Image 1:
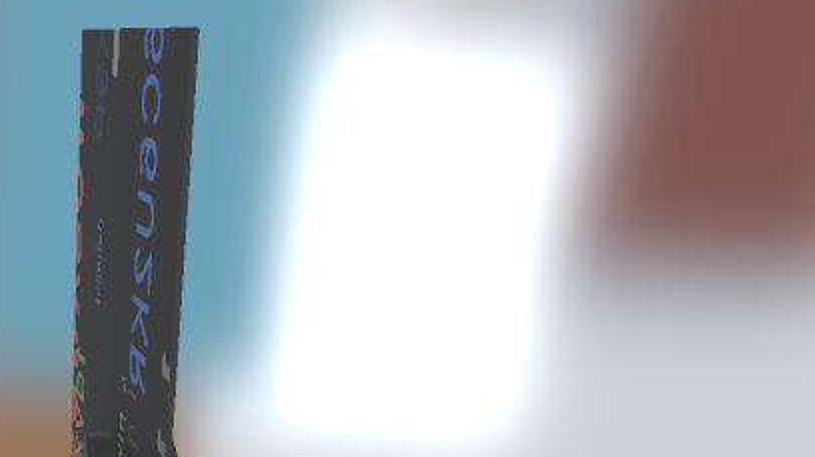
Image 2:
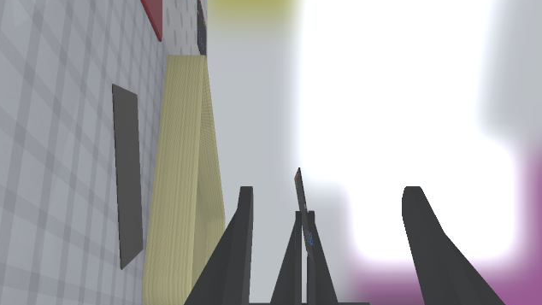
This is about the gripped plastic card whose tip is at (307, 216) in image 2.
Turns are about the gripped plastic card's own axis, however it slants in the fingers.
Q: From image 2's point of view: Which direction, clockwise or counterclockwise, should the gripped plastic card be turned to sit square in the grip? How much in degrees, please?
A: clockwise, 9°
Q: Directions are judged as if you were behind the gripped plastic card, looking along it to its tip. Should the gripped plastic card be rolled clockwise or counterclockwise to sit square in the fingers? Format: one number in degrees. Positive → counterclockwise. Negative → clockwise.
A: 9
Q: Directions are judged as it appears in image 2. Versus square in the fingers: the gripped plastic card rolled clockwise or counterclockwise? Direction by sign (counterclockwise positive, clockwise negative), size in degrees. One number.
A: 9
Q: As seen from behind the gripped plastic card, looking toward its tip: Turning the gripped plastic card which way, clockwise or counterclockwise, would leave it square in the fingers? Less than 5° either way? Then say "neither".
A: counterclockwise
